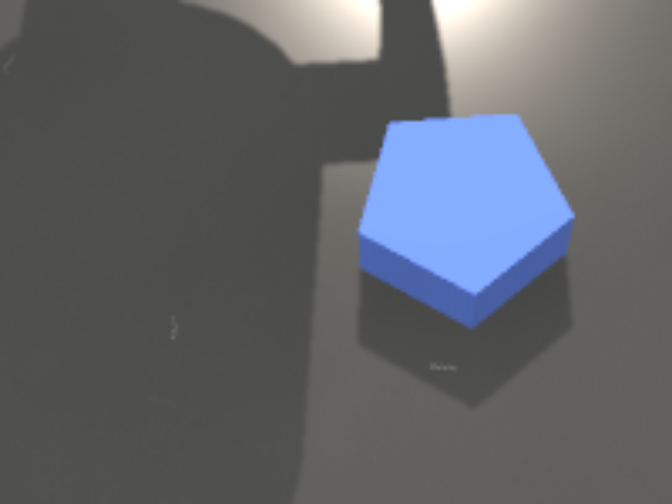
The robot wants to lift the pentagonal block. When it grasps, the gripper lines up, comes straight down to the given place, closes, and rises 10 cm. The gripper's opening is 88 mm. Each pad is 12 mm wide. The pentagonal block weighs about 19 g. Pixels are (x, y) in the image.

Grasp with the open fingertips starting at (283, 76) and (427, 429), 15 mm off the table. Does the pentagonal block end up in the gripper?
No
